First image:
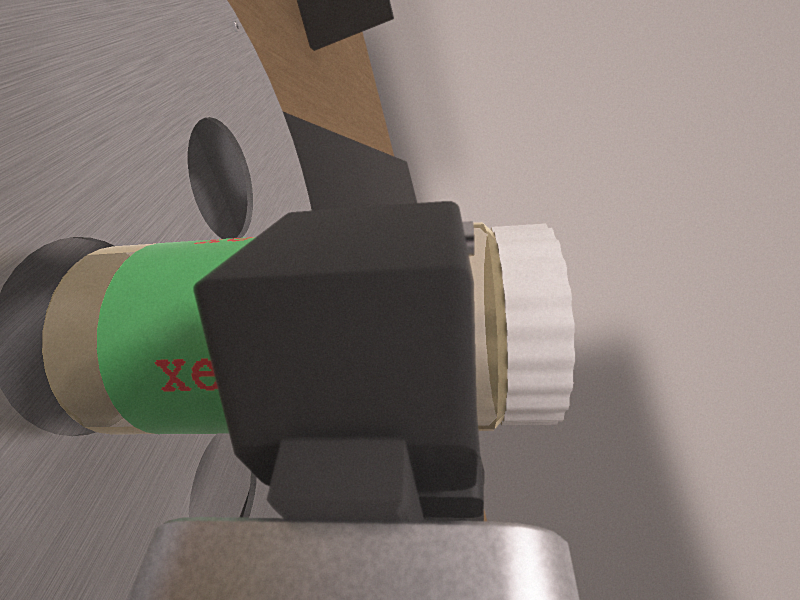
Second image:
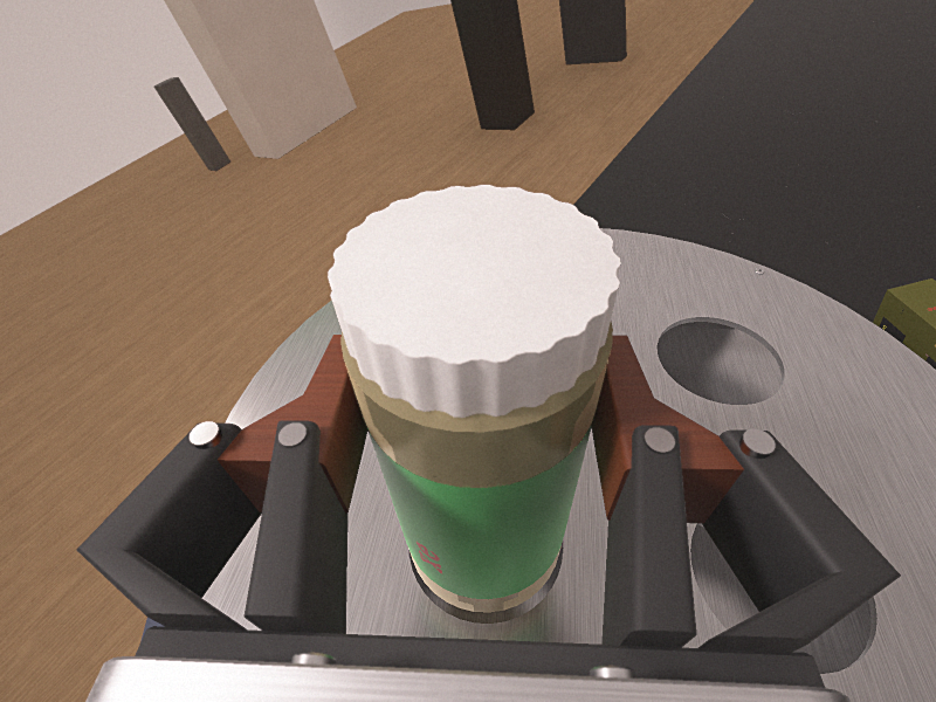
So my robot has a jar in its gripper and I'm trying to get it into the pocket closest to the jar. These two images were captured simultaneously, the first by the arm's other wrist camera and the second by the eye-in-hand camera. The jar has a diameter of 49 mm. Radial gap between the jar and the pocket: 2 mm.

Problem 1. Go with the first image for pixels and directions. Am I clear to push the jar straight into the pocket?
Yes. It's lined up and straight, so slide it straight in.
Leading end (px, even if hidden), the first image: (124, 338)
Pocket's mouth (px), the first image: (96, 334)
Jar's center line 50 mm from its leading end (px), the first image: (304, 331)
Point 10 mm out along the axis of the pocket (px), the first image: (129, 333)
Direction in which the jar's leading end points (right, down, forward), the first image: [-0.99, 0.05, 0.11]
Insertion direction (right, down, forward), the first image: [-0.99, 0.05, 0.12]
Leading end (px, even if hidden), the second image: (484, 531)
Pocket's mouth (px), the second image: (485, 537)
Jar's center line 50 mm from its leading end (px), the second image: (481, 450)
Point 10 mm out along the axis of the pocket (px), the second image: (484, 525)
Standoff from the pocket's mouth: 9.5 mm
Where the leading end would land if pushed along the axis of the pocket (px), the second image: (485, 543)
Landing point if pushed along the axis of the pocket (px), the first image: (92, 339)

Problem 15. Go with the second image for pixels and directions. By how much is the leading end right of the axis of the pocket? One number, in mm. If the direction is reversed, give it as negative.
-0.2
